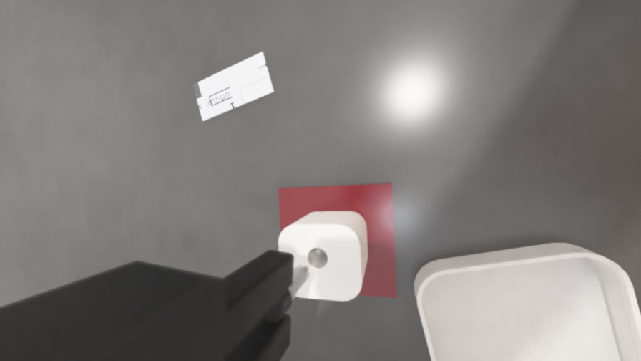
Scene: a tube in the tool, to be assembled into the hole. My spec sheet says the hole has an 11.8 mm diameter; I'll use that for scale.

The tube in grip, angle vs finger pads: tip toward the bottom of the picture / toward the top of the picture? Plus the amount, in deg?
0°
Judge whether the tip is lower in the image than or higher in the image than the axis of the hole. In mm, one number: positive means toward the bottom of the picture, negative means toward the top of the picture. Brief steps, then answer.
Tip at (306, 268), hole at (317, 258)
Gap along the axis ≈ 12.0 mm
Pushed straight in, it lands at (312, 259)
Its miss has a component of 2.2 px toward the bottom of the picture
Scale that way ≈ 1.75 px/mm
Offset = 2.2 / 1.75 = 1.3 mm
=> 1.3
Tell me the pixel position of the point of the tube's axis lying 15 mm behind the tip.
(295, 280)
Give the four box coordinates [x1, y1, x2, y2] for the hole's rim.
[307, 247, 327, 268]
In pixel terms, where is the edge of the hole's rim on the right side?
(327, 259)
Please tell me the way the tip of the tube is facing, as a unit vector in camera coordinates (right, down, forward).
[0.29, -0.04, 0.96]
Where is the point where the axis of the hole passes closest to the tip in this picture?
(311, 266)
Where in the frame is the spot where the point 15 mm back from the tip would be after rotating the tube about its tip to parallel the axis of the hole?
(295, 280)
